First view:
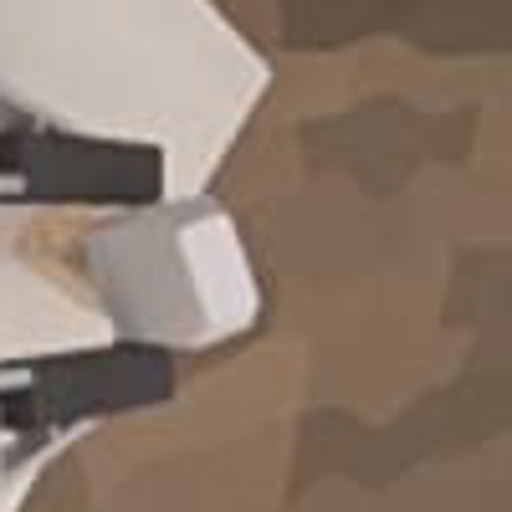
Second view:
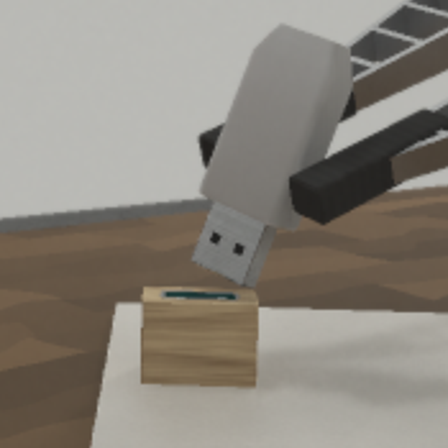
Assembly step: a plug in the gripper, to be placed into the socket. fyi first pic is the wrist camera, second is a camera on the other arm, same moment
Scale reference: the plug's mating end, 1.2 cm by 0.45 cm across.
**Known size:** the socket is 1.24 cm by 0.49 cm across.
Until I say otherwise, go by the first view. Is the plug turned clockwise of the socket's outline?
Yes.
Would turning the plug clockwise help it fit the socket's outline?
No.
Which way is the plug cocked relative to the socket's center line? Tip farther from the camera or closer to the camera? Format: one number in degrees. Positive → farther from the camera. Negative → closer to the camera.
19
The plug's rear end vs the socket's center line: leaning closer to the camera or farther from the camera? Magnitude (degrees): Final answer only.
closer, 19°
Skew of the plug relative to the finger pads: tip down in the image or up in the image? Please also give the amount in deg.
0°
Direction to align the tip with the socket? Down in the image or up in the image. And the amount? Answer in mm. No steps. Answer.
up, 3 mm
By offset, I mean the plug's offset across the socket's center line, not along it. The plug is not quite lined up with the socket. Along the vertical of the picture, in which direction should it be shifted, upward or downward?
Upward
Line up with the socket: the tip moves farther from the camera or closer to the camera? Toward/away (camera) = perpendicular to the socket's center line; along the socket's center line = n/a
farther
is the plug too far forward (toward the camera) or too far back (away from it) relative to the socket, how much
too far forward, 5 mm
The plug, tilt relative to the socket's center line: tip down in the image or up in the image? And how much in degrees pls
down, 5°
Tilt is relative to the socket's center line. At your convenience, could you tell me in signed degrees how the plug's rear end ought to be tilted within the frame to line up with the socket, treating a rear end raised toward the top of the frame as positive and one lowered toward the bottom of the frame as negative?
-5°
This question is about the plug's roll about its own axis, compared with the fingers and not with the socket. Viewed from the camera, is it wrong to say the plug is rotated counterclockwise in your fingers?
No
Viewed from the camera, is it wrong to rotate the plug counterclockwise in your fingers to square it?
Yes
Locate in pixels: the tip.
(102, 275)
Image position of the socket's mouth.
(122, 262)
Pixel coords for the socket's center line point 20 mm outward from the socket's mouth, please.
(203, 280)
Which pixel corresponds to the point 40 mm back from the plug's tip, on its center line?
(201, 270)
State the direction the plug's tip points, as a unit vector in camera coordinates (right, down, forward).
[-0.49, -0.04, 0.87]
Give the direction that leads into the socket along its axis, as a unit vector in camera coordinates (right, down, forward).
[-0.72, -0.19, 0.67]
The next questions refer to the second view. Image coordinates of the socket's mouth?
(199, 295)
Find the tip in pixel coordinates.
(222, 274)
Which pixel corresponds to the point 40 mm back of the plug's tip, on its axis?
(303, 66)
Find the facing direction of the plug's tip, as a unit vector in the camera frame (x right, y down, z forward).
[-0.36, 0.93, 0.07]
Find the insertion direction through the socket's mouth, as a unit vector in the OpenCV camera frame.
[-0.02, 1.00, 0.09]
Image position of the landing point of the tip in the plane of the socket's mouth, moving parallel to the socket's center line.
(221, 290)
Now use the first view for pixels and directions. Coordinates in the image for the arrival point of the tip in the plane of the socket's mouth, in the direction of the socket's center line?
(91, 273)
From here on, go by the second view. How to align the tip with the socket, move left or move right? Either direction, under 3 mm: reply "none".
left
